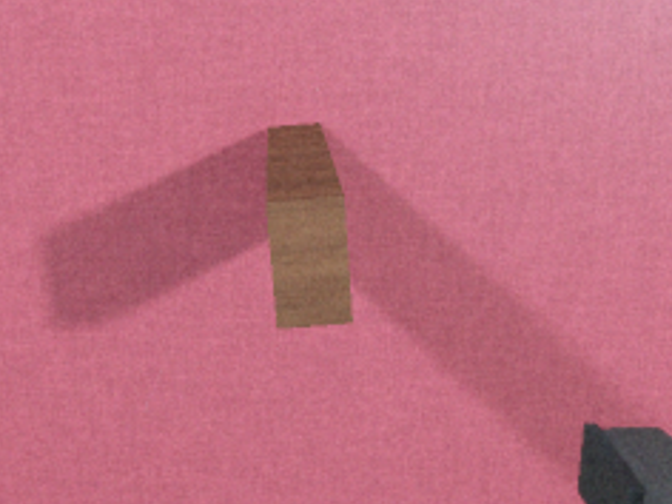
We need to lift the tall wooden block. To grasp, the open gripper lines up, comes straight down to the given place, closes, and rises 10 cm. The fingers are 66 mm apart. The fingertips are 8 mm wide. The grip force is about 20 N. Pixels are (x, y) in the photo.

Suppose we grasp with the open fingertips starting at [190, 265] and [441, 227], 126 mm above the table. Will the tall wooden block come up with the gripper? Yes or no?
Yes
